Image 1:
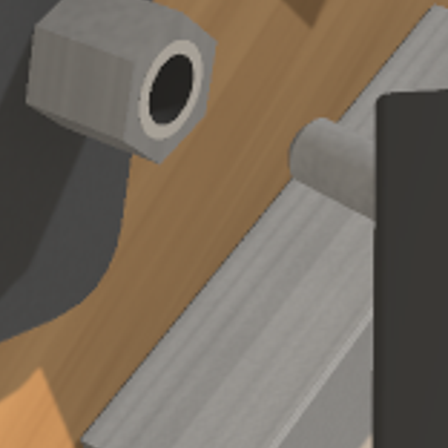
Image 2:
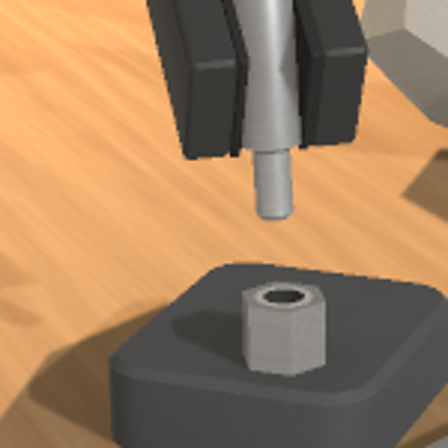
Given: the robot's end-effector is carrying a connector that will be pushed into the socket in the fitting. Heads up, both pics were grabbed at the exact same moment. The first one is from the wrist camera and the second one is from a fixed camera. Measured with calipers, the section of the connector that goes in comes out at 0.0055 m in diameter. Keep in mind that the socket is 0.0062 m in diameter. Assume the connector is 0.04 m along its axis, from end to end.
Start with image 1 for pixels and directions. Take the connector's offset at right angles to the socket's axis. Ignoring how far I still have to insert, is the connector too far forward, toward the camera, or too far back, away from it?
It's too far back.

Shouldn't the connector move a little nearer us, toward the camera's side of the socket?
Yes
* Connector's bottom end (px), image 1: (303,145)
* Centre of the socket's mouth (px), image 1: (171,89)
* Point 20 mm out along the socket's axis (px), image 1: (378,166)
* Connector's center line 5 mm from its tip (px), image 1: (352,170)
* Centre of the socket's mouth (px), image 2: (283,296)
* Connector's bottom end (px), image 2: (275,217)
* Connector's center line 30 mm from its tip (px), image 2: (262,14)
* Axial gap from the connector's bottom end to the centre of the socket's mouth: 12.6 mm
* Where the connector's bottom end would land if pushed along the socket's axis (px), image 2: (276,297)
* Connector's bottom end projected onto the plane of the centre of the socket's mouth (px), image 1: (175,97)

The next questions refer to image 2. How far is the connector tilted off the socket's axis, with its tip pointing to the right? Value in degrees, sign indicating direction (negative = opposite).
2.8

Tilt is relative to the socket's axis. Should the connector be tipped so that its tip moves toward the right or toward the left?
Its tip should move toward the left.
